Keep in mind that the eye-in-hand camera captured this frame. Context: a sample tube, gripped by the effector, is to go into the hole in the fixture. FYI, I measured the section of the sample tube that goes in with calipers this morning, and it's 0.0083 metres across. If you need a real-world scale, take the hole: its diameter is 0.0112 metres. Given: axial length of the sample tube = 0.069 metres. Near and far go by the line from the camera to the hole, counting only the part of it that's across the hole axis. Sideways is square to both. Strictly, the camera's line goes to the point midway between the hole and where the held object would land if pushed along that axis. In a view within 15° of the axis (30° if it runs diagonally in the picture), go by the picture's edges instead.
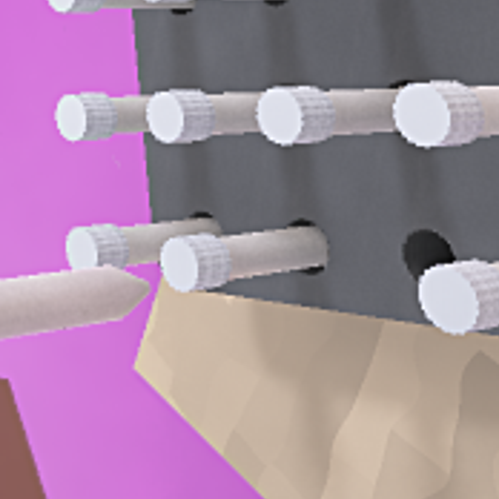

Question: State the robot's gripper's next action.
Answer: Shift the sample tube 3 mm toward the bottom of the picture and 1 mm away from the viewer. Then push it straight in.
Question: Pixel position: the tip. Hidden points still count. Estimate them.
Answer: [146, 287]
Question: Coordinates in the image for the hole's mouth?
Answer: [428, 259]
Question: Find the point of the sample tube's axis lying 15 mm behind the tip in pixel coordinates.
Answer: [77, 297]
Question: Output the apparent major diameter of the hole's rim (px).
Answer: 63
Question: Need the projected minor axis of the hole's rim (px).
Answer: 48
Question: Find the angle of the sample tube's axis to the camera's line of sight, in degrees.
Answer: 47
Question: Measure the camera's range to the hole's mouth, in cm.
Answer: 27.7 cm
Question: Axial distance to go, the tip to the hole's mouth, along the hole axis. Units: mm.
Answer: 77 mm
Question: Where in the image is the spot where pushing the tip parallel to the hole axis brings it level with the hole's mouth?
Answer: [429, 244]
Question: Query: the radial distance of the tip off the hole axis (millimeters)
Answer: 3
